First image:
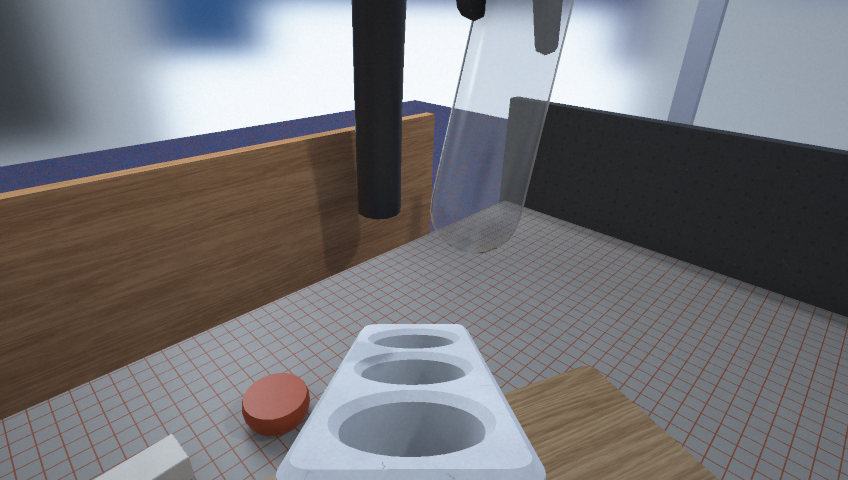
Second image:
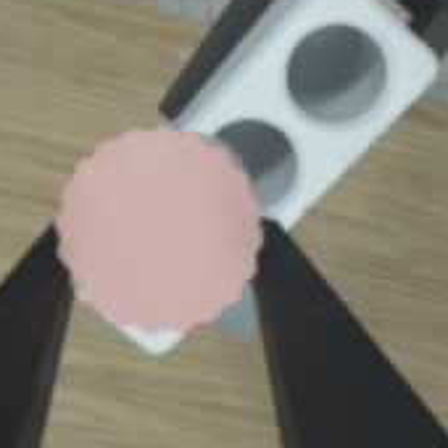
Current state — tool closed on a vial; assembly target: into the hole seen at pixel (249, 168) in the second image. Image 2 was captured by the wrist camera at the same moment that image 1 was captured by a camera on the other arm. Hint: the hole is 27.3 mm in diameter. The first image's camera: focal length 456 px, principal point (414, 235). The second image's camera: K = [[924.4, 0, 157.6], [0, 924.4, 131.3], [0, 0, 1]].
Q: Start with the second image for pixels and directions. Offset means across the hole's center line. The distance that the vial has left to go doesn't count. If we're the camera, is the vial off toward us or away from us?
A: toward us
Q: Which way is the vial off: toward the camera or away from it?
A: Toward the camera, 8.0 mm.
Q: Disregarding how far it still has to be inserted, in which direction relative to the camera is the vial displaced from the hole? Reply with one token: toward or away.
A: toward
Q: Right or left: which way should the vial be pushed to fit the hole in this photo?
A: It should be pushed to the right.
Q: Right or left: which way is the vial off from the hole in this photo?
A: It's off to the left.
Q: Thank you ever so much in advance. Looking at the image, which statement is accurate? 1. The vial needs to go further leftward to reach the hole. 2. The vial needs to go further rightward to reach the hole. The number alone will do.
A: 2
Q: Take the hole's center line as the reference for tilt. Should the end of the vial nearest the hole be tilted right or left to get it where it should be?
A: left
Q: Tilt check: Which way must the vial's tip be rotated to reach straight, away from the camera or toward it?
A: The tip must be rotated 13.9° toward the camera.
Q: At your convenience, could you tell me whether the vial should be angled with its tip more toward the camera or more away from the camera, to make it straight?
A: Toward
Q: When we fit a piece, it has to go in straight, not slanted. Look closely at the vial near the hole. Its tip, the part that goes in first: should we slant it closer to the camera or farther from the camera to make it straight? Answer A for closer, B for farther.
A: A
